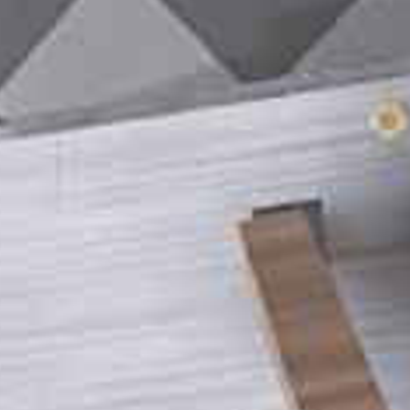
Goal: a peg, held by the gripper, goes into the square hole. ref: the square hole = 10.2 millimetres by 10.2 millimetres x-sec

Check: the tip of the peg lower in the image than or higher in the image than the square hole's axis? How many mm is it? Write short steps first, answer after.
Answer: Tip at [272, 243], square hole at [290, 238]
Gap along the axis ≈ 2.1 mm
Pushed straight in, it lands at [274, 240]
Its miss has a component of 2.6 px toward the bottom of the picture
Scale that way ≈ 6.89 px/mm
Offset = 2.6 / 6.89 = 0.4 mm
=> 0.4 mm lower

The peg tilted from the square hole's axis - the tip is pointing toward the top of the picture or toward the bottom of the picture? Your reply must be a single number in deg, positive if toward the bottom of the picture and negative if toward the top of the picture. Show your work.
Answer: Tip at [272, 243]
30 mm back along its center line: [311, 347]
If it were straight, that would be at [249, 293]
The difference has a component of 55.7 px toward the bottom of the picture
At about 7.93 px/mm, that's 55.7 / 7.93 = 7.0 mm
Its rear end leans asin(7.0 / 30) = 13° that way, so its tip points toward the top of the picture
=> -13

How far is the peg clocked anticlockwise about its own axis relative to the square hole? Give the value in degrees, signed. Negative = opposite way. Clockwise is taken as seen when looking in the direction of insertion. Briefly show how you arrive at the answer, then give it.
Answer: Across its tip, its midline runs from [245, 249] to [300, 237]
Matched to the square hole, that would run from [245, 249] to [300, 237]
So it's rolled about 0°
=> 0

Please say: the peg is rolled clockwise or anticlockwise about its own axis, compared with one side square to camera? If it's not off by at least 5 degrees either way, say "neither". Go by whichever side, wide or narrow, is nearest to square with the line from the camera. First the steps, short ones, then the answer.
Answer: Across its tip, its midline runs from [245, 249] to [300, 237]
Square to the camera, that would run from [246, 253] to [299, 233]
So it's rolled about 10° clockwise
=> Clockwise

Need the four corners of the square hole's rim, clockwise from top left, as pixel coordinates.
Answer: [250, 208], [321, 197], [330, 268], [261, 277]

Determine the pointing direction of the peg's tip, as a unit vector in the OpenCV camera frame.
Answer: [-0.12, -0.57, 0.81]

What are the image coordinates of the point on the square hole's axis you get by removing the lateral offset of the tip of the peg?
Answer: [289, 241]
